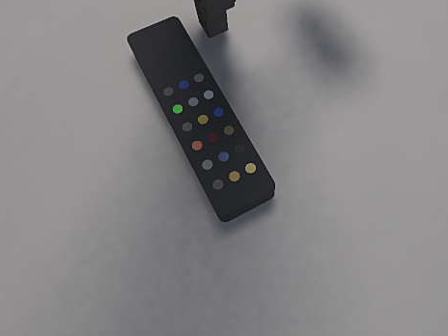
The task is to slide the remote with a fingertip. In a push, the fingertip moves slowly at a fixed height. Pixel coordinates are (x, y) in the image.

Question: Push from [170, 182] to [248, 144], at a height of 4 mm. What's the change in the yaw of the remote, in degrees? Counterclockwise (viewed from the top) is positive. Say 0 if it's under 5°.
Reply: 32
